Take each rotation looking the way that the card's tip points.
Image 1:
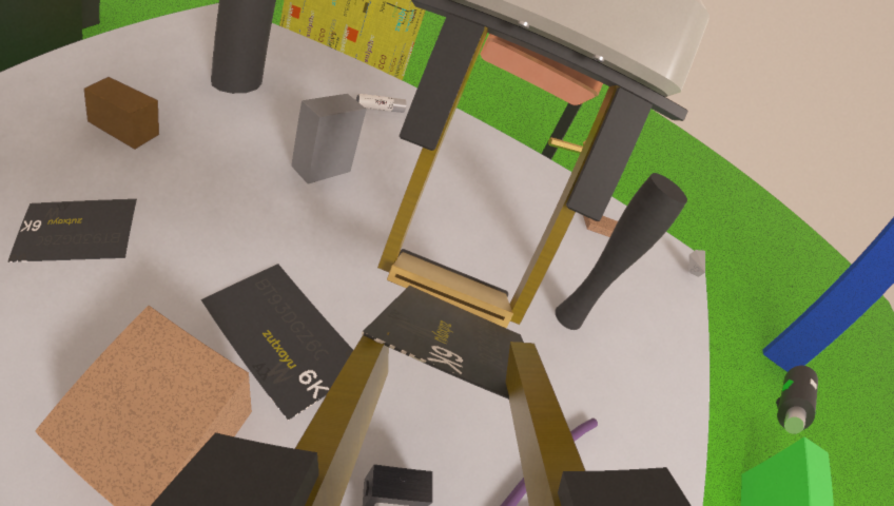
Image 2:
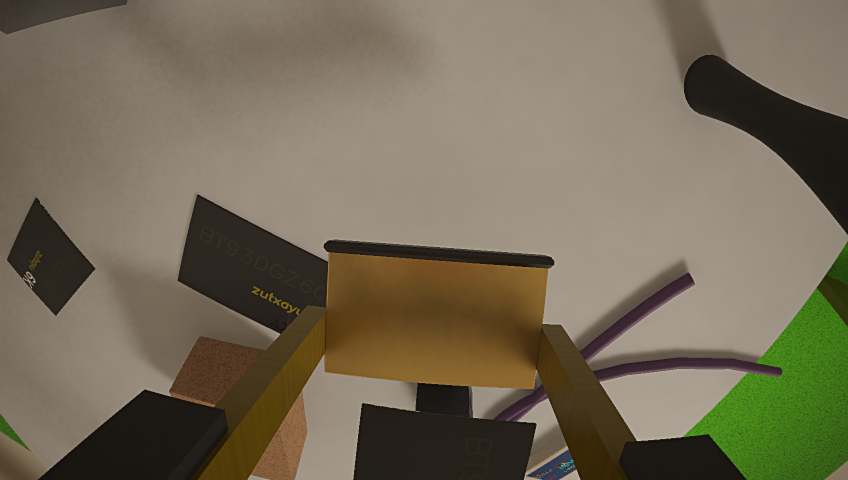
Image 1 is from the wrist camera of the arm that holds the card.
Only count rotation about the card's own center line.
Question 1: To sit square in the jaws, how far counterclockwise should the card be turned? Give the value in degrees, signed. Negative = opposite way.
20
